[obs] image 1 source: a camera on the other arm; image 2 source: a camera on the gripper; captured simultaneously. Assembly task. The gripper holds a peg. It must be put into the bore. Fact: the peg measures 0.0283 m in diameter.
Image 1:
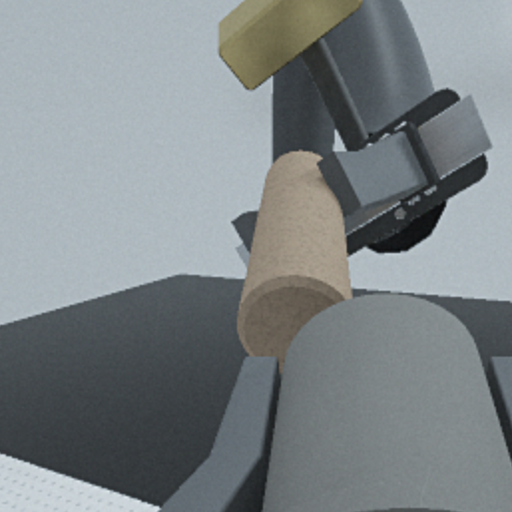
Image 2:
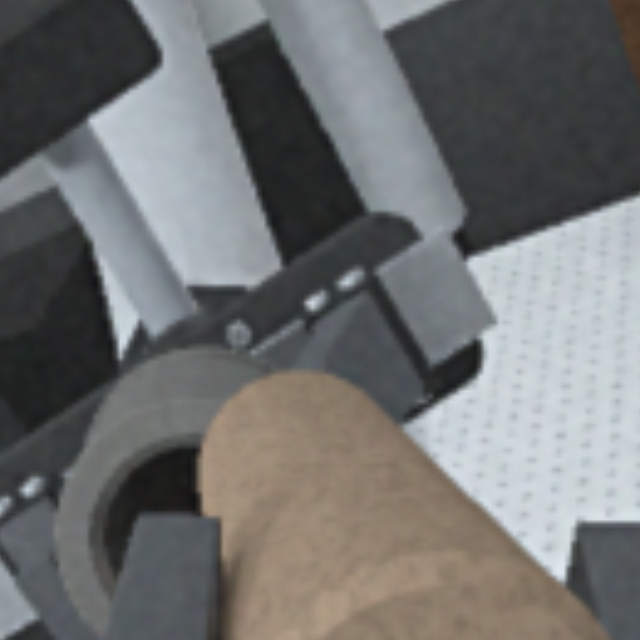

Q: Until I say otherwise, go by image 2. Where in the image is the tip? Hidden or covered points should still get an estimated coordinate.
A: (299, 470)
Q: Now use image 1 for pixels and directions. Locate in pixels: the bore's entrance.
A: (380, 378)
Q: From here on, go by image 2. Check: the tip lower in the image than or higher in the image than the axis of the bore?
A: higher
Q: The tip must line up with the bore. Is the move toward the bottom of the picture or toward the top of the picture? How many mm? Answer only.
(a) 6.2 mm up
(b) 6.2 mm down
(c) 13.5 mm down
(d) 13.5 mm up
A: c
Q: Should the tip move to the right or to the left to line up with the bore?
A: left
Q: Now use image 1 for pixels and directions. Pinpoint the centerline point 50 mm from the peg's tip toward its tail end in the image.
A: (300, 243)
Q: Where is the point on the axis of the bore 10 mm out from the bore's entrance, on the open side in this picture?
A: (379, 351)
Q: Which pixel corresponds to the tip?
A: (296, 333)
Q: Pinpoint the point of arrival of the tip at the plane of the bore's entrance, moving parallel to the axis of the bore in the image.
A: (292, 365)
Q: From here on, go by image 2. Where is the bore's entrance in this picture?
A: (200, 542)
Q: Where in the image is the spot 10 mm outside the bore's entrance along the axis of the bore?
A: (198, 560)
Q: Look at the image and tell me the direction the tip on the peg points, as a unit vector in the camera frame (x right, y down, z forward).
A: [-0.13, -0.33, 0.94]
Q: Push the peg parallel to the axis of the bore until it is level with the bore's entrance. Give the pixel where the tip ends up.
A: (295, 453)
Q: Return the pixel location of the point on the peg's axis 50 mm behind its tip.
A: (348, 568)
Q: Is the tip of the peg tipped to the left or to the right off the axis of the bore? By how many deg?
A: left, 3 degrees
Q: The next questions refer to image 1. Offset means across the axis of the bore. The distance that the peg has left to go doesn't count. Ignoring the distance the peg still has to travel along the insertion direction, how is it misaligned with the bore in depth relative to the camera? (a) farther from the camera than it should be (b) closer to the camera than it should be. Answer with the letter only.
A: b
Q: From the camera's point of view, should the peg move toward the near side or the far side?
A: Toward the far side.
